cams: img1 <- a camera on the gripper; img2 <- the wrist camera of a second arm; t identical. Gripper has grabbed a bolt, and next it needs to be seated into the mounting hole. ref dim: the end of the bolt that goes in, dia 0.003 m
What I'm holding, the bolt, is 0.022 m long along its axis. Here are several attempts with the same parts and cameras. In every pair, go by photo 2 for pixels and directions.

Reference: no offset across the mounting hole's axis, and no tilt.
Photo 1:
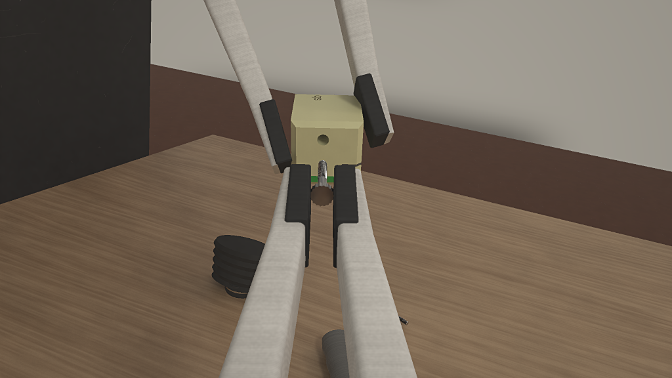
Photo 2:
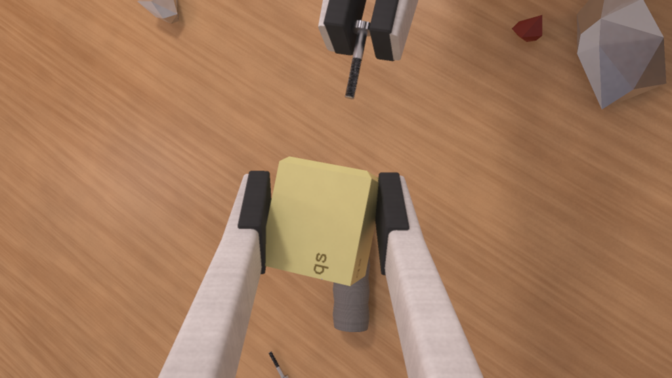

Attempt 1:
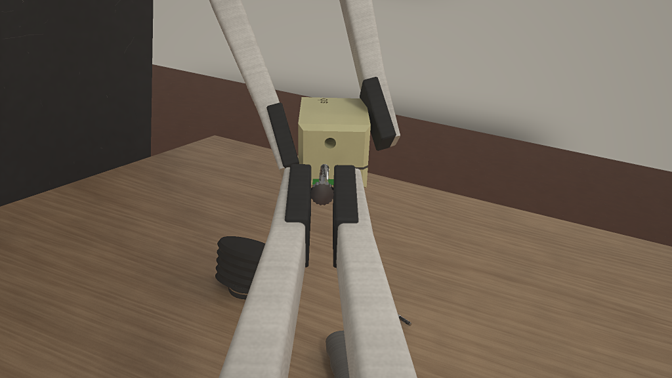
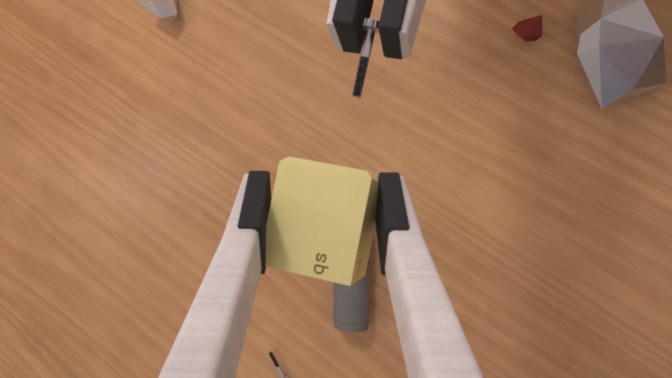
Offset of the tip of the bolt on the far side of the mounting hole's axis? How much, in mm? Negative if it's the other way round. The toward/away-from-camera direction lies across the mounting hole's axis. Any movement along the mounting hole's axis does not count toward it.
-0.4
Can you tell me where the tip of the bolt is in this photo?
x=356, y=97
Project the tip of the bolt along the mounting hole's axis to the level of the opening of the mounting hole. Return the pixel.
x=342, y=167
